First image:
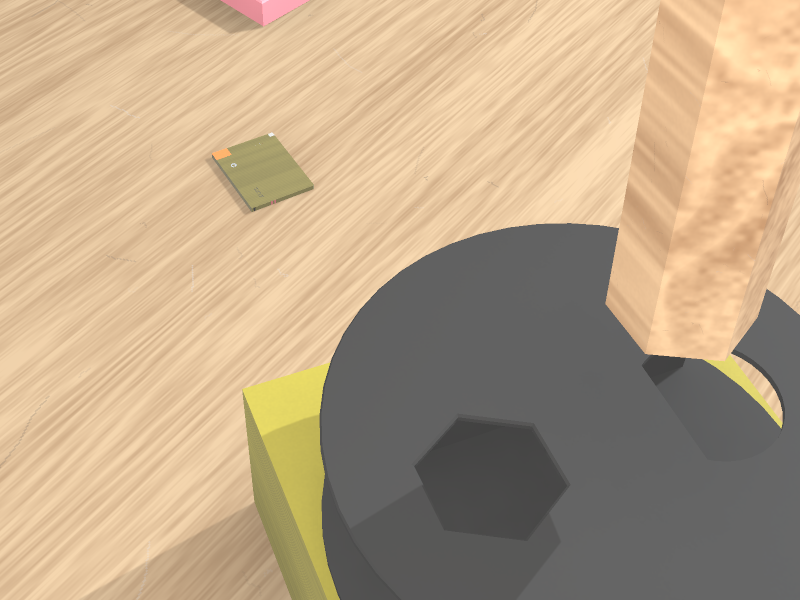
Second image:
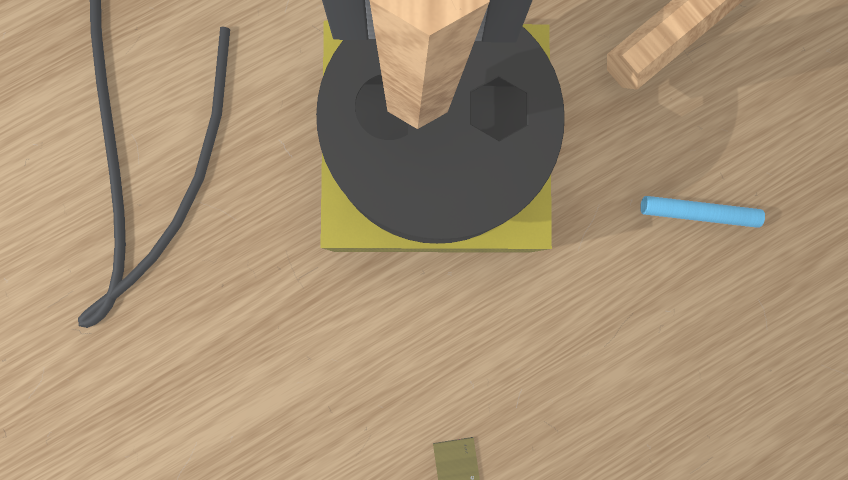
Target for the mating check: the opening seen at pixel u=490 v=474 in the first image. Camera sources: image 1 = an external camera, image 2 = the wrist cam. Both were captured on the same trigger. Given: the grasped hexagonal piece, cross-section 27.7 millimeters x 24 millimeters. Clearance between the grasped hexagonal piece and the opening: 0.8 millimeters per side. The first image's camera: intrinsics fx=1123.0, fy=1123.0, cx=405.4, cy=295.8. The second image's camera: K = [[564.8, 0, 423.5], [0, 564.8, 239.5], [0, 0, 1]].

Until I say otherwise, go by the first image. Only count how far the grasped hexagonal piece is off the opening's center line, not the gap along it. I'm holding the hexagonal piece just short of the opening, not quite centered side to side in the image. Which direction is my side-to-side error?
Rightward.
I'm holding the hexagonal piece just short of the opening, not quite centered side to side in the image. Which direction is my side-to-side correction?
Leftward.
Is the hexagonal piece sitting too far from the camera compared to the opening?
Yes
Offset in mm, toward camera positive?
-27.2 mm
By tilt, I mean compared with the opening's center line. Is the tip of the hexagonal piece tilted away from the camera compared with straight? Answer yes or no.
no
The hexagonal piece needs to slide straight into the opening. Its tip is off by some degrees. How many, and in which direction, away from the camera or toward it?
4 degrees, toward the camera.
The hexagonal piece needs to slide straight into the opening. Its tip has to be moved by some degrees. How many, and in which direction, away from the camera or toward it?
4 degrees, away from the camera.
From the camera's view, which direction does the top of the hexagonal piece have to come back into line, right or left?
Right
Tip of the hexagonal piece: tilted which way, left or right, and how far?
3° to the right
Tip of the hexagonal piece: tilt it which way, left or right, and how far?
3° to the left
